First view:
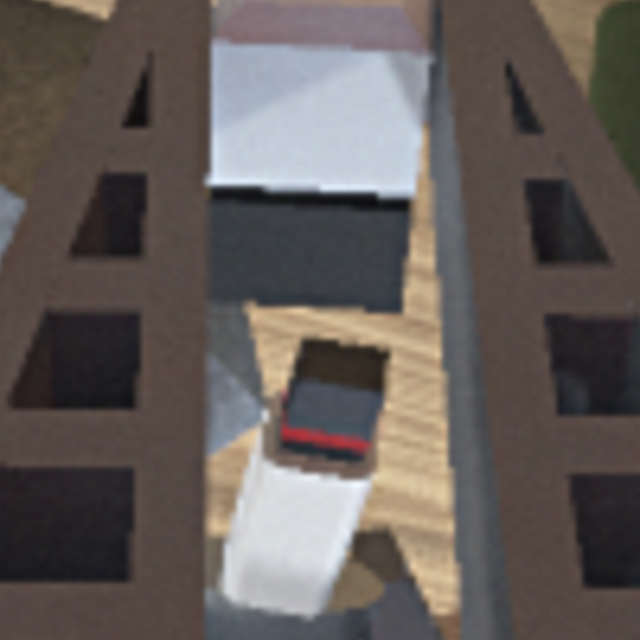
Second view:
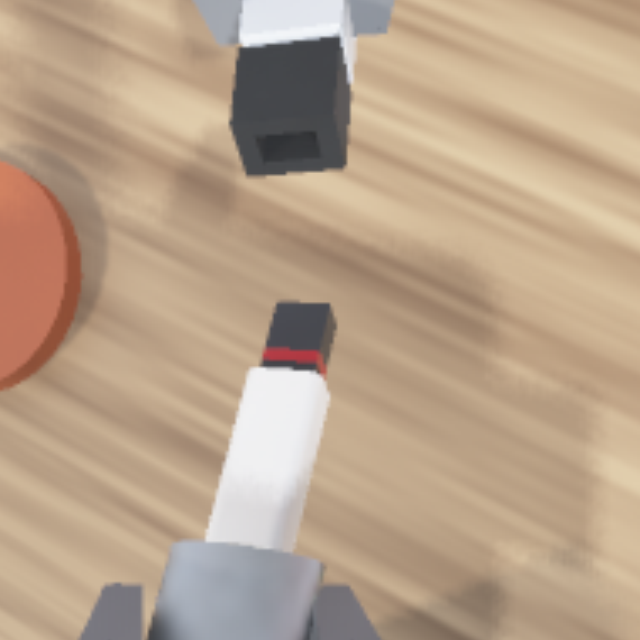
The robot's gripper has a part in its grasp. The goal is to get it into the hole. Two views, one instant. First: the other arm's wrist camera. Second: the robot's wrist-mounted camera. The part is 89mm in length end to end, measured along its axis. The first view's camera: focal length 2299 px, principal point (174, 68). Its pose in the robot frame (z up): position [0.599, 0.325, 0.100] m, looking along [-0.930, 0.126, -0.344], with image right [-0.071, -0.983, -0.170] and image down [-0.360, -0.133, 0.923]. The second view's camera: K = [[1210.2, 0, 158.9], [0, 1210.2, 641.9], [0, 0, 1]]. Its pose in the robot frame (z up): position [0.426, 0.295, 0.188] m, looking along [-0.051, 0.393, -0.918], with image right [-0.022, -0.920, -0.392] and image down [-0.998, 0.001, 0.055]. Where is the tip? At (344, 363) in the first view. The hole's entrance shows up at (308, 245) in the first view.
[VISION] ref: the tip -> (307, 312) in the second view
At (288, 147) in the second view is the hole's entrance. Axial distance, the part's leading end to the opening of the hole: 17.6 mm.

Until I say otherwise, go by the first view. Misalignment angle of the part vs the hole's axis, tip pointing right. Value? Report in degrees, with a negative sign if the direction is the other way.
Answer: 8

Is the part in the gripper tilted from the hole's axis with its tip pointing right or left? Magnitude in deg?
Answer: right, 8 deg

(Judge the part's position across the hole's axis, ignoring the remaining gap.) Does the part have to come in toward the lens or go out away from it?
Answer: in

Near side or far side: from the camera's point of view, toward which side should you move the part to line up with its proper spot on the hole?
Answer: Near side

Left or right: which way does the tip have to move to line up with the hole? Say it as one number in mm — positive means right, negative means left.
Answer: -3

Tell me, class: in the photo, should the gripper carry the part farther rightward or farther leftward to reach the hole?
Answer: It should carry it farther leftward.
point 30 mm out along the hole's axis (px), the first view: (293, 506)
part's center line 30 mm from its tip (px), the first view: (270, 589)
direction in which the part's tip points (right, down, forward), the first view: [0.13, -0.65, -0.75]
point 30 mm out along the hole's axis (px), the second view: (263, 406)
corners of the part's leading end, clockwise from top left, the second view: (276, 300), (331, 303), (337, 323), (284, 320)
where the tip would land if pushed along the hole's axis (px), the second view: (320, 166)
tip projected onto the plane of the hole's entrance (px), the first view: (358, 199)
